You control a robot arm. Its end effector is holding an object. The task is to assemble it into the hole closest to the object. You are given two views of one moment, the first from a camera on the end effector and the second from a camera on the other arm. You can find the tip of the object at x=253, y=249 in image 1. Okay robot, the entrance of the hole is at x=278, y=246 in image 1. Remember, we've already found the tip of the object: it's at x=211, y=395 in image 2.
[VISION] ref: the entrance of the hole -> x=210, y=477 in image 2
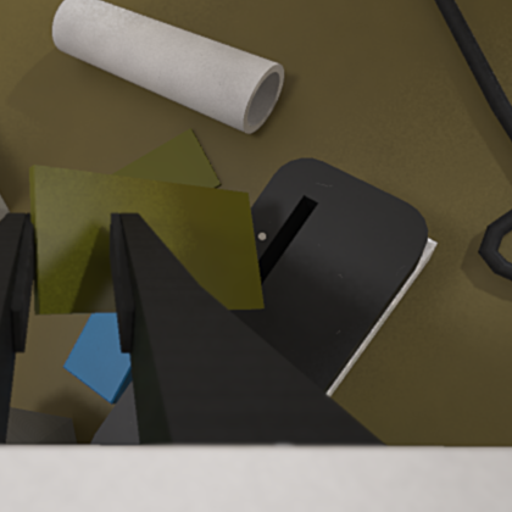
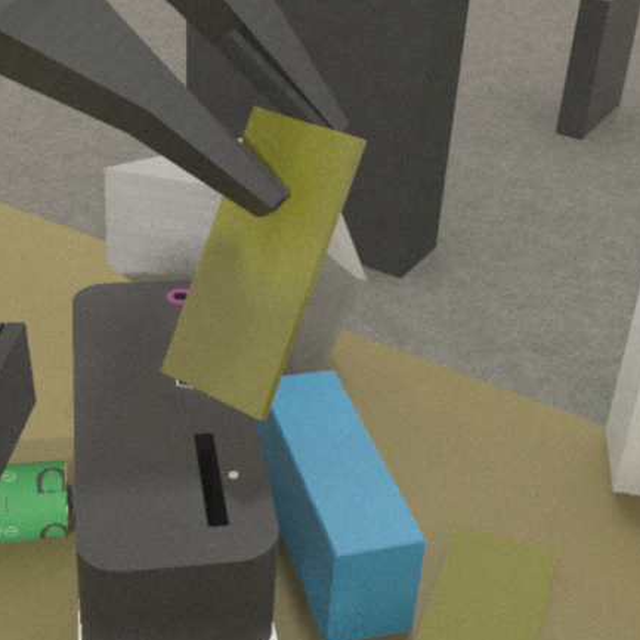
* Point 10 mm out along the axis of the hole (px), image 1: x=272, y=239
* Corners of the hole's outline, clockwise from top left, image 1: x=303, y=194, x=318, y=203, x=252, y=297, x=239, y=288
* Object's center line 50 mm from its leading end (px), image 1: x=84, y=240
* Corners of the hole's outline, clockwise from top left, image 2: x=193, y=433, x=213, y=432, x=229, y=525, x=207, y=527
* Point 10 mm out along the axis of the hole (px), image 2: x=211, y=441
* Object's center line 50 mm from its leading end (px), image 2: x=290, y=175
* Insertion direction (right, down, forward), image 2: [-0.08, 0.85, 0.52]
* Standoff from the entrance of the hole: 18.1 mm
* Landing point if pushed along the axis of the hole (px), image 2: x=210, y=461
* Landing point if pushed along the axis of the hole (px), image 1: x=265, y=261
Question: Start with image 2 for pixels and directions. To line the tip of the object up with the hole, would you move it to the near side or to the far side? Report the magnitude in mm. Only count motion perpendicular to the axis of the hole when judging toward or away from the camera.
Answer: Near side, 5.4 mm
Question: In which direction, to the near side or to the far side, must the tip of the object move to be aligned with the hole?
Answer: Near side
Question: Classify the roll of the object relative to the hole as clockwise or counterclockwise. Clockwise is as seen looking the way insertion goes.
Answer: Counterclockwise
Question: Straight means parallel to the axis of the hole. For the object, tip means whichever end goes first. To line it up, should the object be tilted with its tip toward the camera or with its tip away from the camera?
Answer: Tilt it 26° with its tip away from the camera.
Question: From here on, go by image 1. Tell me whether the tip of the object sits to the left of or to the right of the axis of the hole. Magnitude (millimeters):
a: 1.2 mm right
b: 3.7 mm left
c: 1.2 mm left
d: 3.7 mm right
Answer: b
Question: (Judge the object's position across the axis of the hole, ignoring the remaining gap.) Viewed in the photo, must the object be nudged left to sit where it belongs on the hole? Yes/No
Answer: No
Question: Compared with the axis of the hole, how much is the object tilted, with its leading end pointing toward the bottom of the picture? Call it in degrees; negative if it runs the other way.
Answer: -4
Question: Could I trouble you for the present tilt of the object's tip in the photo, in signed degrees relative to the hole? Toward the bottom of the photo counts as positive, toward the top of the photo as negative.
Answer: -4°
